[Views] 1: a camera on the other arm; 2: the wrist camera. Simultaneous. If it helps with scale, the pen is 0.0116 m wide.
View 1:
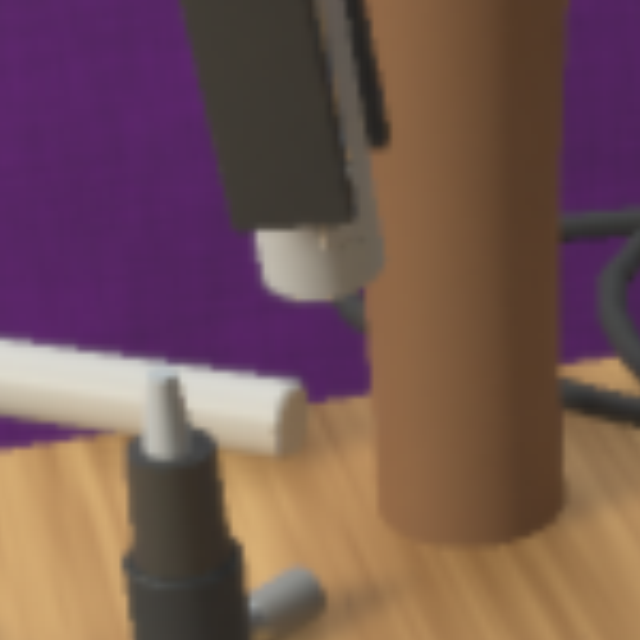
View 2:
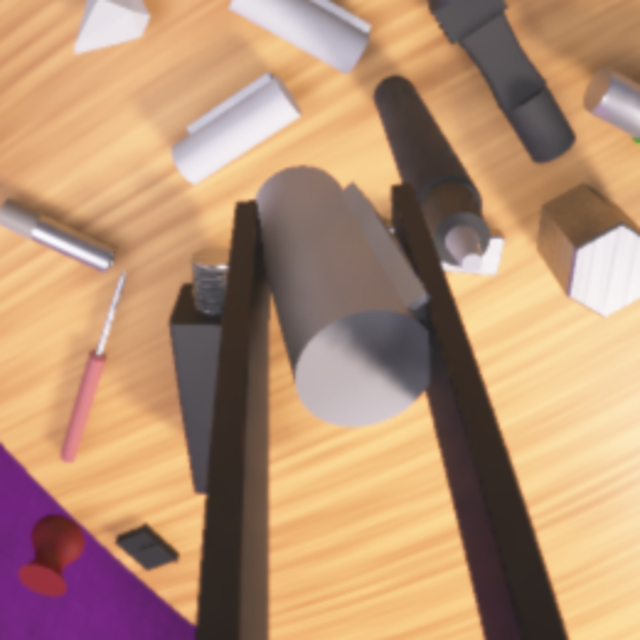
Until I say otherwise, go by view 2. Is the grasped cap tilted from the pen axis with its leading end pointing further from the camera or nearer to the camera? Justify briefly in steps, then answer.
If it were straight, the grasped cap would be seen about 22° from end-on
It's seen about 25° from end-on
Its rear end leans 25 - 22 = 3° further from the camera, so its leading end points nearer to the camera
Answer: nearer
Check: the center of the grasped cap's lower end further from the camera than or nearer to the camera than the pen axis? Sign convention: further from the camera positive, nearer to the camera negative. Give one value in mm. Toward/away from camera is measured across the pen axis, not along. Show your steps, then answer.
View 2: leading end at (299, 210), pen at (472, 263)
View 1: leading end at (324, 266), pen at (161, 373)
Let g be the gap along the axis, d the offset away from view 2's camera, and s the offset to the right in view 2
s ≈ -24.6 mm
In view 2 it looks -18.0 mm out along the axis: 0.49 g + 0.85 d + 0.19 s = -18.0
In view 1 it looks 10.6 mm out along the axis: 0.9 g + 0.08 d - 0.43 s = 10.6
Solving: g = 1.5 mm, d = -16.5 mm
Answer: -16.5
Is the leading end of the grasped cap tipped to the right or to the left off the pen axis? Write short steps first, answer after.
Leading end at (299, 210)
30 mm back along its center line: (342, 313)
If it were straight, that would be at (293, 310)
The difference has a component of 46.2 px to the right
At about 8.77 px/mm, that's 46.2 / 8.77 = 5.3 mm
Its rear end leans asin(5.3 / 30) = 10° that way, so its leading end points to the left
Answer: left
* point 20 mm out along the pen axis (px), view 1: (141, 204)
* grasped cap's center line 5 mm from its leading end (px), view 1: (318, 231)
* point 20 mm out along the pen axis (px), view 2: (500, 328)
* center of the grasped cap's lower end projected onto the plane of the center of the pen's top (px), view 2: (299, 206)
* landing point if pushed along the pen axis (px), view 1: (325, 277)
